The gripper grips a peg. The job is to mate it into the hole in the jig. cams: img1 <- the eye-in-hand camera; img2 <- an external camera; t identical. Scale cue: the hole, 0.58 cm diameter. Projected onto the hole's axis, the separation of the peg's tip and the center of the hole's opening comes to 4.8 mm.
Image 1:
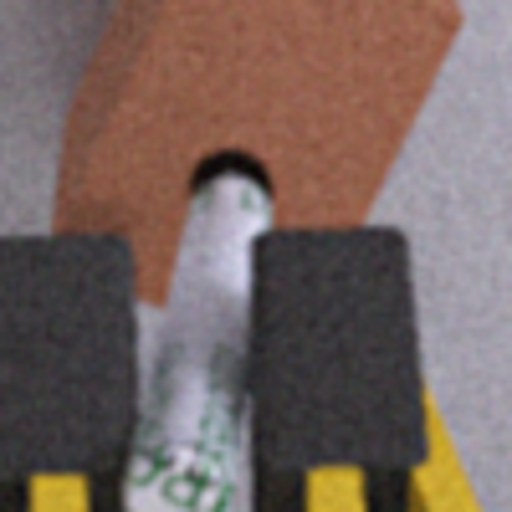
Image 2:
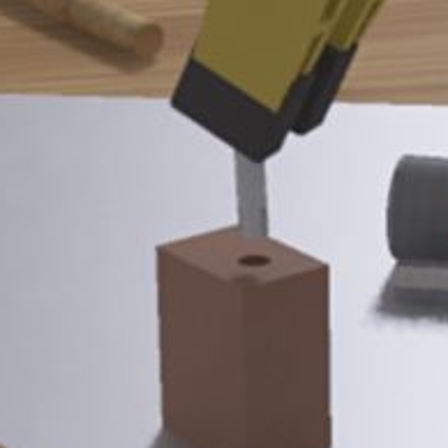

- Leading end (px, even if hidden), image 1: (231, 214)
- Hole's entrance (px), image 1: (230, 190)
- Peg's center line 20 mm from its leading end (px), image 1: (210, 325)
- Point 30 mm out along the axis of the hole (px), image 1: (241, 354)
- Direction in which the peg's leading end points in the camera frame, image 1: [0.07, -0.37, 0.93]
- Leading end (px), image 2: (254, 235)
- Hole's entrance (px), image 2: (254, 260)
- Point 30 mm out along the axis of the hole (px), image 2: (250, 94)
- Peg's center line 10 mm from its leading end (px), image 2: (250, 181)
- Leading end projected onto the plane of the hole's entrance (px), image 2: (254, 261)
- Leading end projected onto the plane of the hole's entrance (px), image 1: (229, 192)
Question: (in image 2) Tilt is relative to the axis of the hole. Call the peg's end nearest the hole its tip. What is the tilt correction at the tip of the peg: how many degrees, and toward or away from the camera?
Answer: 4° toward the camera
